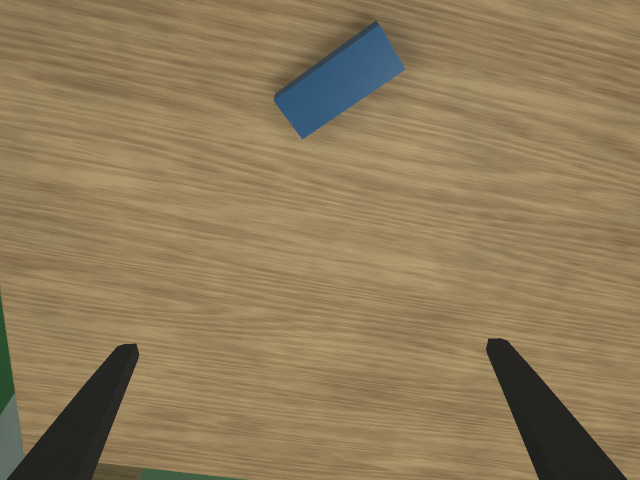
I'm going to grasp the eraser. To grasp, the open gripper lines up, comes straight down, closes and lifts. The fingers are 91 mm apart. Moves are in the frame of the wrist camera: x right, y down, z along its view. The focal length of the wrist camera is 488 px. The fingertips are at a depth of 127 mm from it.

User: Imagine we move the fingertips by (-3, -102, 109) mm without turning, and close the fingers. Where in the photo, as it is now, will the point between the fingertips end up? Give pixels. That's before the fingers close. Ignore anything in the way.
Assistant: (310, 87)

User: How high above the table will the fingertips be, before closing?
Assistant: 6 mm

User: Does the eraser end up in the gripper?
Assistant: Yes.
